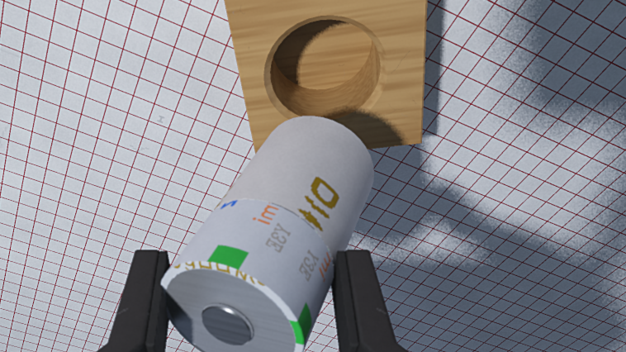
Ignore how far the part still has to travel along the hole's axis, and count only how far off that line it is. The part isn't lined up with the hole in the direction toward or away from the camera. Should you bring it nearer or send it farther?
Nearer
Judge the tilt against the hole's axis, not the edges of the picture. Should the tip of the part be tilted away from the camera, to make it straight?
No
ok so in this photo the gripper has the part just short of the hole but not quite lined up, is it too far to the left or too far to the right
too far to the left
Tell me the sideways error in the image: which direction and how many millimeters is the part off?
Left, 4.9 mm
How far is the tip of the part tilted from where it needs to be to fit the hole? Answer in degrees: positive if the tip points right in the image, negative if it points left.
+20°
